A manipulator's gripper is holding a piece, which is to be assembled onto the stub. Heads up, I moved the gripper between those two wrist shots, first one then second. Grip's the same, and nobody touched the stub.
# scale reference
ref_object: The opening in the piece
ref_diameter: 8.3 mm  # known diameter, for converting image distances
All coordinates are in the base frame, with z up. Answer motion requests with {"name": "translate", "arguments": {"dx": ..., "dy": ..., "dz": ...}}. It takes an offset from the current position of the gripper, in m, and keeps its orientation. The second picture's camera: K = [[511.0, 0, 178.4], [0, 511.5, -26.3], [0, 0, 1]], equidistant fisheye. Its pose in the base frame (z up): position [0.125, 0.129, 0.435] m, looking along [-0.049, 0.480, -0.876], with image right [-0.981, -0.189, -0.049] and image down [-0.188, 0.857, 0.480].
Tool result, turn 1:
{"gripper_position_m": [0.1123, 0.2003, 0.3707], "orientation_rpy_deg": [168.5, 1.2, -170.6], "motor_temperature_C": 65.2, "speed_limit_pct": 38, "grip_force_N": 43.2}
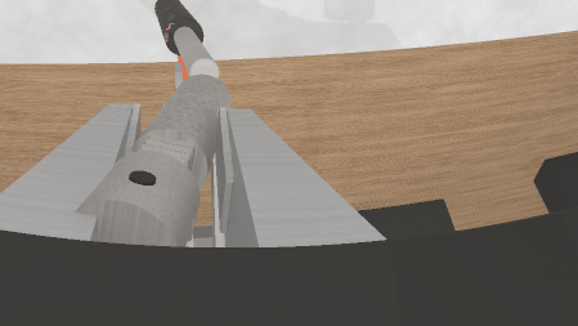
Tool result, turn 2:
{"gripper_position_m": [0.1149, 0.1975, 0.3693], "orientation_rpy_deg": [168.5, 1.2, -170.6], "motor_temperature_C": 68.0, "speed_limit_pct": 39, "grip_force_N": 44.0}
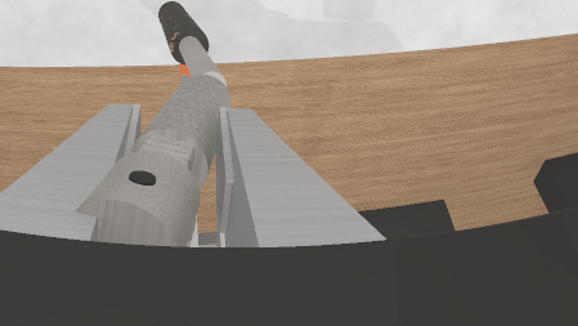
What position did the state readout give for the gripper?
[0.1149, 0.1975, 0.3693]

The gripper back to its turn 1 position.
{"name": "translate", "arguments": {"dx": -0.0026, "dy": 0.0028, "dz": 0.0014}}

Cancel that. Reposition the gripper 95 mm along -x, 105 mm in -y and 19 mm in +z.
{"name": "translate", "arguments": {"dx": -0.0950, "dy": -0.1050, "dz": 0.0190}}

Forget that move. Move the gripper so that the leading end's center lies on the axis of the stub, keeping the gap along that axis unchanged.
{"name": "translate", "arguments": {"dx": -0.0044, "dy": -0.0001, "dz": -0.0003}}
